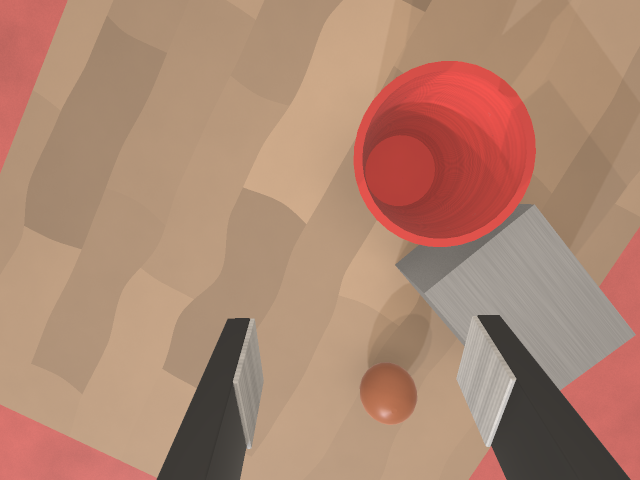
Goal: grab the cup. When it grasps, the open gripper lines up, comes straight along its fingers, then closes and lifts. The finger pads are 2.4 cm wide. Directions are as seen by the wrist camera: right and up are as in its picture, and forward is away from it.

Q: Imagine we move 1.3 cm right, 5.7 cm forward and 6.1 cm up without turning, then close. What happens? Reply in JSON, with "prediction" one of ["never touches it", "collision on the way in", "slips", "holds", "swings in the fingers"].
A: {"prediction": "holds"}

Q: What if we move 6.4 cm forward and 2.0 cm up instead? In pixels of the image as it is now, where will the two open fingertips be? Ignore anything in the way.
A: [284, 262] and [403, 261]

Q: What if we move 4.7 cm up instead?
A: [259, 181] and [463, 177]

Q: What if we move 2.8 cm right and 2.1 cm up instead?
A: [360, 273] and [564, 271]

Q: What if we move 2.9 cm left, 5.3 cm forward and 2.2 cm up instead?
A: [216, 259] and [343, 257]
